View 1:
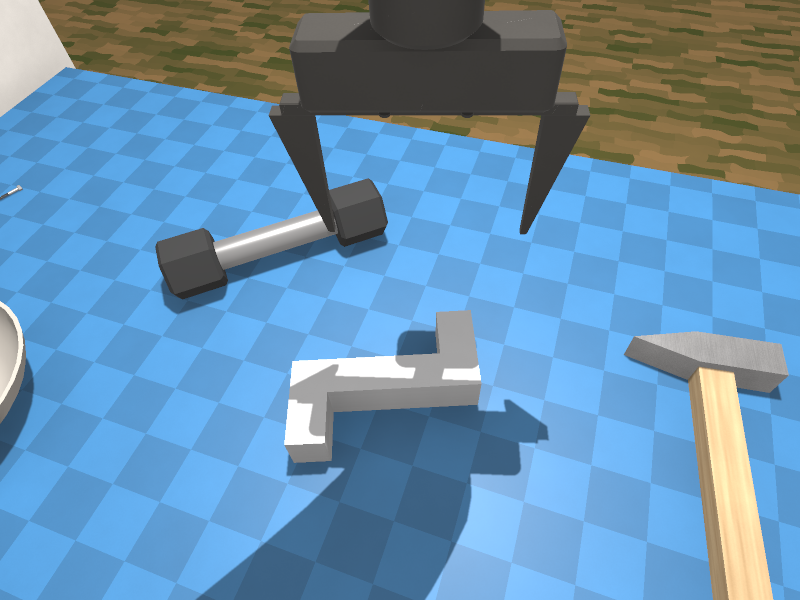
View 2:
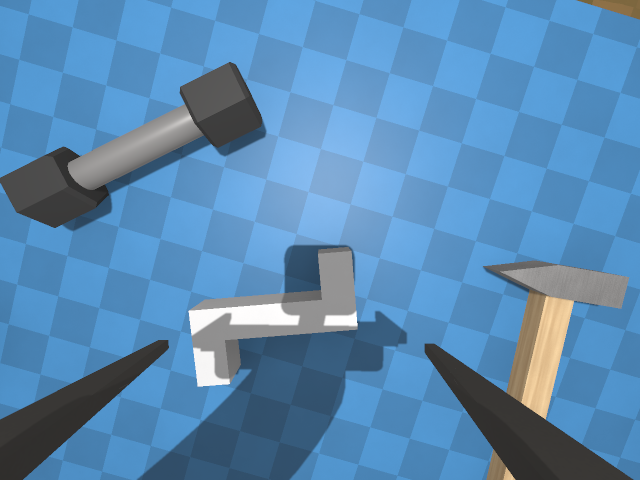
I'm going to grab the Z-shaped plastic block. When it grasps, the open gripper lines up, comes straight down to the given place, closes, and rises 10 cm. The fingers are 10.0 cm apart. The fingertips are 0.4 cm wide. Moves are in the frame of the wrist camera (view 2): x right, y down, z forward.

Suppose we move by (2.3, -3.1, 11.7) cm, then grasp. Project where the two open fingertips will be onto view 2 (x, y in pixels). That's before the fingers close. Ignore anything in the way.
(274, 252) and (401, 253)

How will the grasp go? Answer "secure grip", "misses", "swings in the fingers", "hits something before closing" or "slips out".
secure grip

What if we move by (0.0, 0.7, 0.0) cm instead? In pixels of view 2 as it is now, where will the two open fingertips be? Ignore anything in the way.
(168, 361) and (424, 365)

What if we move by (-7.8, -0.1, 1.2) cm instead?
(1, 331) and (232, 334)
